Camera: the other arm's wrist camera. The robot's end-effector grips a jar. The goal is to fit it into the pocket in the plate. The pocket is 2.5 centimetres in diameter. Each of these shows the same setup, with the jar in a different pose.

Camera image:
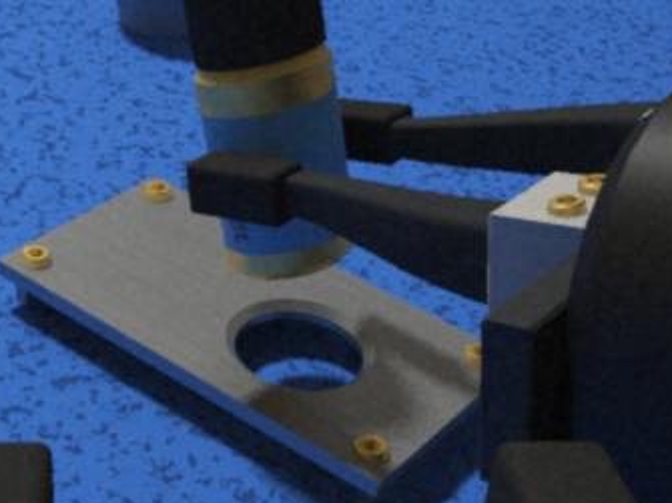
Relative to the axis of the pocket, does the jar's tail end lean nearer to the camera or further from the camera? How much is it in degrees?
Further, 10 deg

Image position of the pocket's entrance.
(300, 342)

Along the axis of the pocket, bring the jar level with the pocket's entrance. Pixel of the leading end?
(279, 330)

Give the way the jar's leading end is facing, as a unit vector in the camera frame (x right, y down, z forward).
[0.22, 0.85, 0.48]

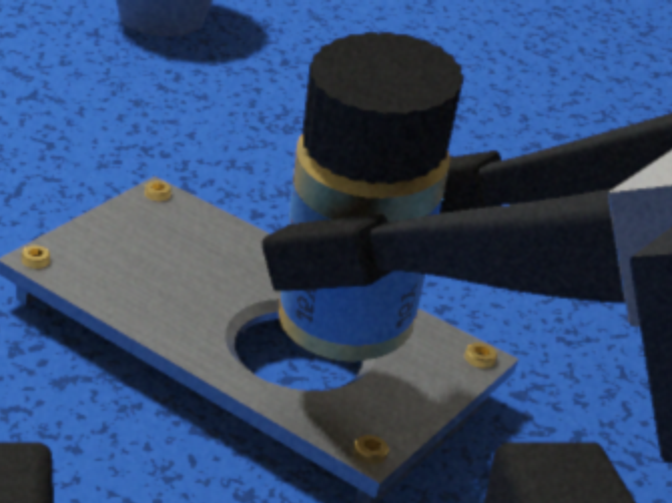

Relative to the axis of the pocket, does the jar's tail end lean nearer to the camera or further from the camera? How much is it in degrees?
Nearer, 6 deg

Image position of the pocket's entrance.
(300, 342)

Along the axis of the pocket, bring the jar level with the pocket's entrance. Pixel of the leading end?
(331, 380)

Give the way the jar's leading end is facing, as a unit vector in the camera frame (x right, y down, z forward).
[0.02, 0.66, 0.75]

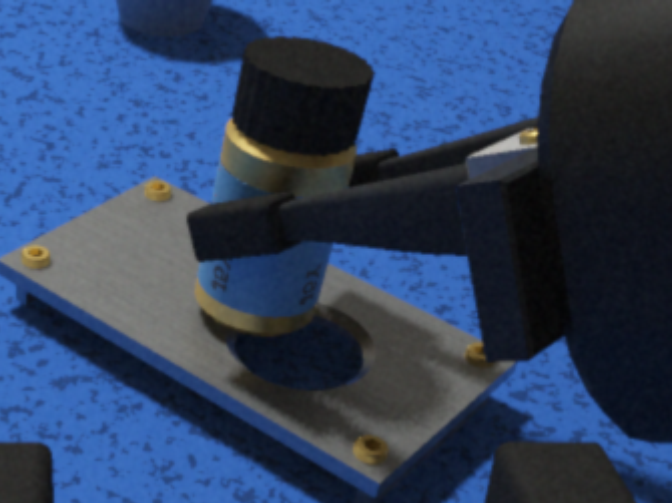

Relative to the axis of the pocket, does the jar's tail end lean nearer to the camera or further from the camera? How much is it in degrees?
Further, 5 deg

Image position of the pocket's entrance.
(300, 342)

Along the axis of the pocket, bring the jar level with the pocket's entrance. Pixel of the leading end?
(252, 313)

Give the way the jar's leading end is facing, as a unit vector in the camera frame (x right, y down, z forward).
[-0.13, 0.77, 0.63]

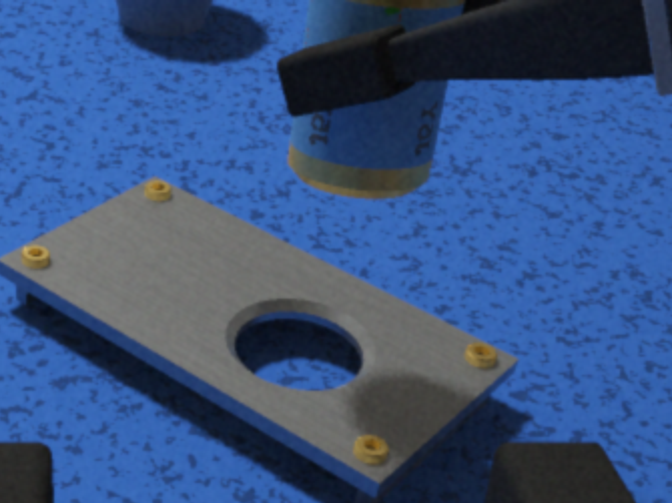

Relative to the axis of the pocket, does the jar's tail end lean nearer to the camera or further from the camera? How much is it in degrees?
Further, 11 deg

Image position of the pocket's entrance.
(300, 342)

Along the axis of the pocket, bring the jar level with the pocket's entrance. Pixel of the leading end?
(318, 352)

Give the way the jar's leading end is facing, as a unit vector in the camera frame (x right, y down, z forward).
[-0.06, 0.85, 0.53]

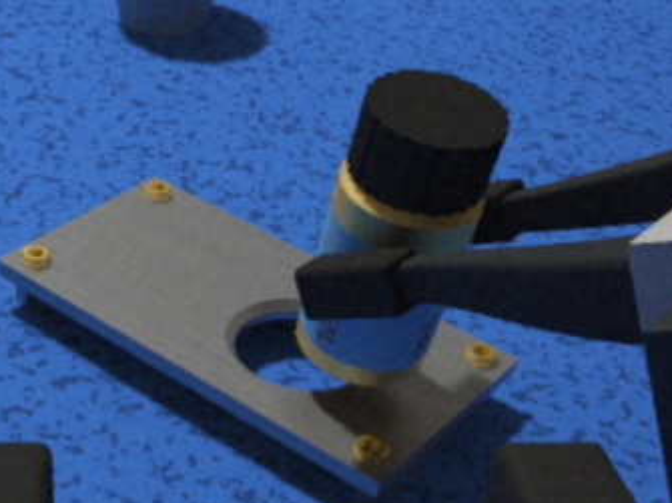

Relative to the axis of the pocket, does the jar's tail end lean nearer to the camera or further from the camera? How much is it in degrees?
Nearer, 4 deg

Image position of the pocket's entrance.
(300, 342)

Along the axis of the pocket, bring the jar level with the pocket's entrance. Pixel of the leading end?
(351, 376)

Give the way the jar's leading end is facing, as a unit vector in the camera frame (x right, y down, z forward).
[-0.10, 0.67, 0.74]

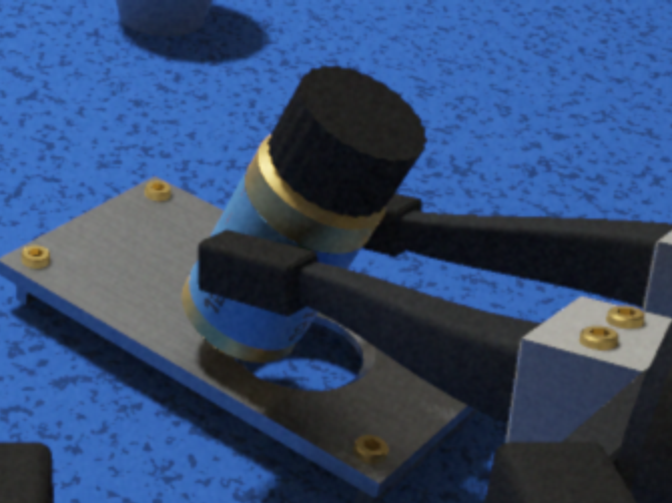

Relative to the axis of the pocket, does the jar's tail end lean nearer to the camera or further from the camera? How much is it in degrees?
Nearer, 5 deg

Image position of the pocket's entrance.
(300, 342)

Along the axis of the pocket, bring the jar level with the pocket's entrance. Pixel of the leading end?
(233, 340)

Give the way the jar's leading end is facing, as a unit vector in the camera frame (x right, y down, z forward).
[-0.34, 0.57, 0.75]
